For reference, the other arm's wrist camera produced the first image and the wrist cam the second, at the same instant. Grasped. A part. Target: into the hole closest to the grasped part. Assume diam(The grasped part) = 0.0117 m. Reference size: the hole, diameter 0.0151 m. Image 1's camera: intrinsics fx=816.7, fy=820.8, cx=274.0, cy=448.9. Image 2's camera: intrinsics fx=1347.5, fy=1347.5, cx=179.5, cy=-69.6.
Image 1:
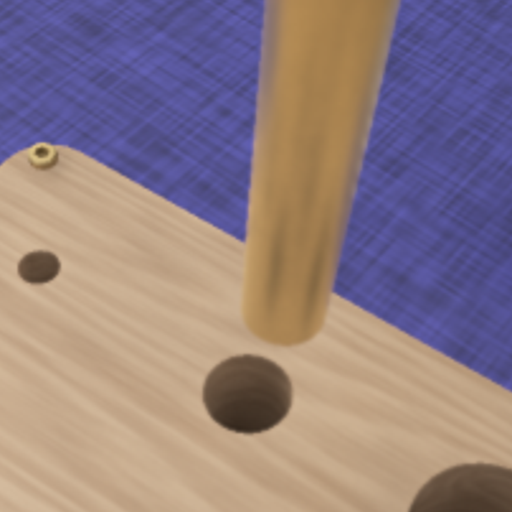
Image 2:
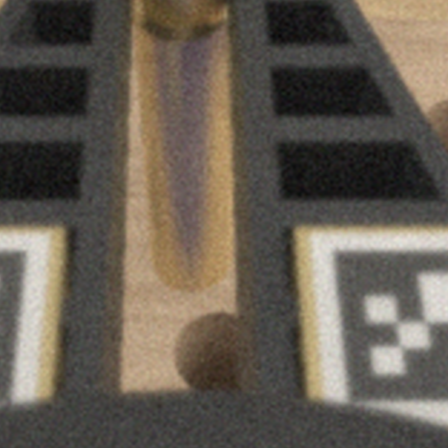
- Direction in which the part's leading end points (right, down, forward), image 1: [-0.09, 0.45, 0.89]
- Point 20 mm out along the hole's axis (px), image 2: (224, 277)

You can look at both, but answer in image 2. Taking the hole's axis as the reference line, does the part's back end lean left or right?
Left

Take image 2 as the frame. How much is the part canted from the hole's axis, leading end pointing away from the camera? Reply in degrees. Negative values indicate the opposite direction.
2
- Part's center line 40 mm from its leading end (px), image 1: (323, 58)
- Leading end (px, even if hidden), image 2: (191, 260)

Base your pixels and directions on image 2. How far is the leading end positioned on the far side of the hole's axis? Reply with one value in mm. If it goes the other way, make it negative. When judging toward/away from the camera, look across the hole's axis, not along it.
-0.7

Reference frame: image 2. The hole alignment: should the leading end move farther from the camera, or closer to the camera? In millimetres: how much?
Farther, 0.7 mm
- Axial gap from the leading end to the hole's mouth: 24.8 mm
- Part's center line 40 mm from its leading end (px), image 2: (184, 74)
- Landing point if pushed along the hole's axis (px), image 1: (274, 404)
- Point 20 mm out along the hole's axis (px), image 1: (250, 322)
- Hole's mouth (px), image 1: (247, 393)
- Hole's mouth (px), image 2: (221, 353)
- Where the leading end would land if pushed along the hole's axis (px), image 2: (190, 357)
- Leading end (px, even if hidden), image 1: (282, 315)

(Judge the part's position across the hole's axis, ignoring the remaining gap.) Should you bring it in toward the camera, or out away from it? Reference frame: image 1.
Out away from it
